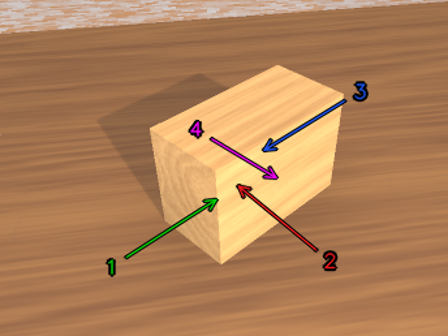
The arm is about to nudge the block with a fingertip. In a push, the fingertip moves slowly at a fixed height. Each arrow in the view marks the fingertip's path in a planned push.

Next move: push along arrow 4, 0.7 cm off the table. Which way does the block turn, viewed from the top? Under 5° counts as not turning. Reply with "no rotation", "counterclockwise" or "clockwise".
clockwise
